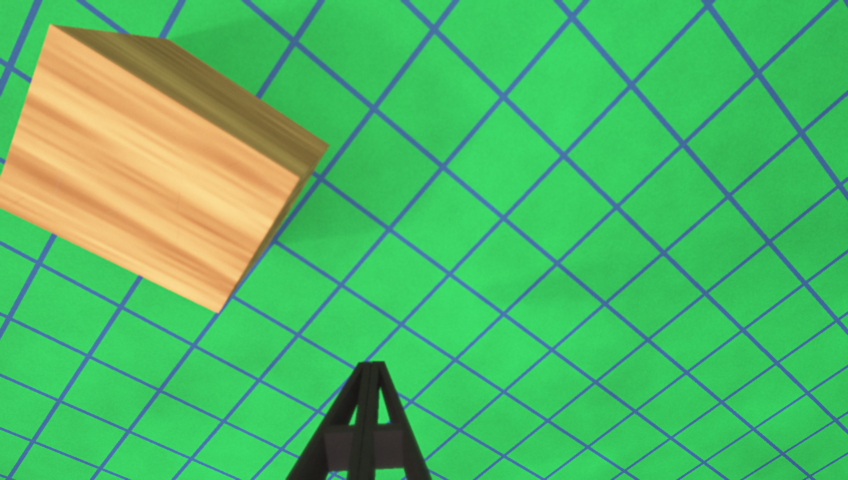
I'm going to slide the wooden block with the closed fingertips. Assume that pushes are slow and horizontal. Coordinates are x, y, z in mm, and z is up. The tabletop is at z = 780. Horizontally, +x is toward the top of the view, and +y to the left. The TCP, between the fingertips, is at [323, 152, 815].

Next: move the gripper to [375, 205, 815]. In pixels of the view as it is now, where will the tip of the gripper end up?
[138, 209]

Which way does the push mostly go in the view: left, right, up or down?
left

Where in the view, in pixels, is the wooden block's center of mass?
[192, 168]

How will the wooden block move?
It slides, and turns clockwise by about 30° (seen from above).
